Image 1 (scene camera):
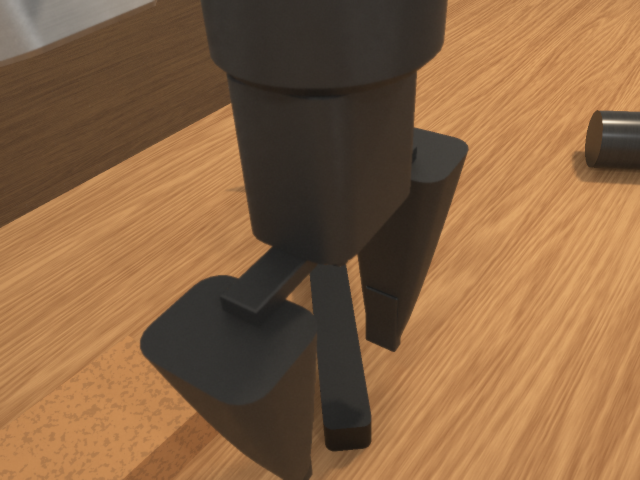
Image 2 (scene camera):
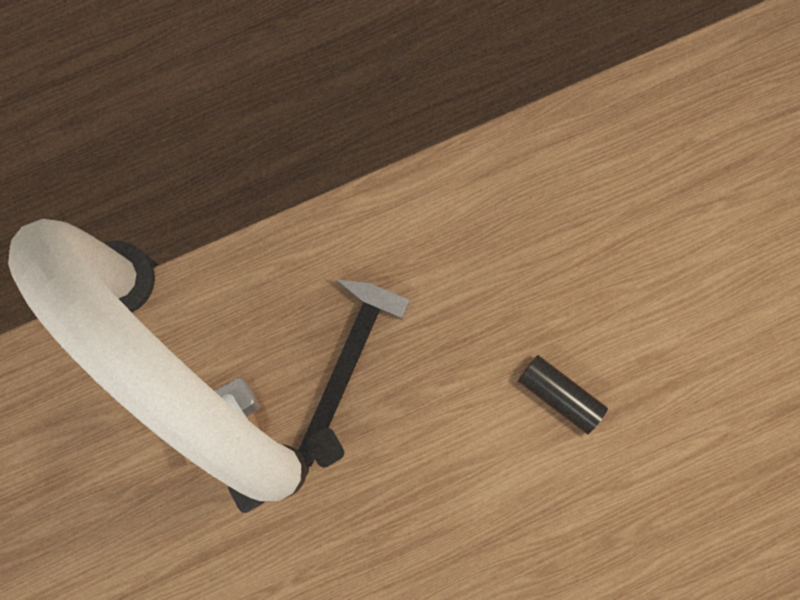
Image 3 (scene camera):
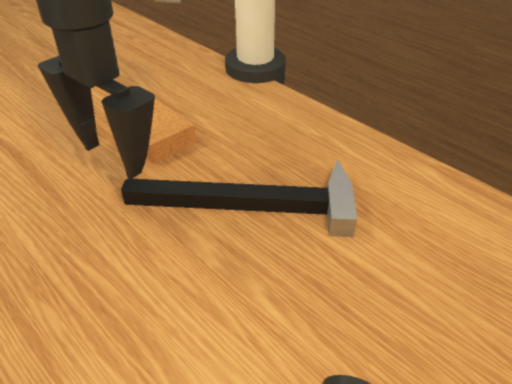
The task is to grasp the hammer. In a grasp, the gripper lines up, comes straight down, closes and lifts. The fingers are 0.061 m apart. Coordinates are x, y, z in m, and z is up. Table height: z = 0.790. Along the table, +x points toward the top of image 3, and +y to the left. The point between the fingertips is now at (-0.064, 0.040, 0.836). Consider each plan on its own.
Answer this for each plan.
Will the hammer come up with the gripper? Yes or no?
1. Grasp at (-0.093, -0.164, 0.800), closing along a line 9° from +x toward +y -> Yes
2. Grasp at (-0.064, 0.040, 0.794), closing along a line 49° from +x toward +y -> No
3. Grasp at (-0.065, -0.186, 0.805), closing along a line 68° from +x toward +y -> Yes
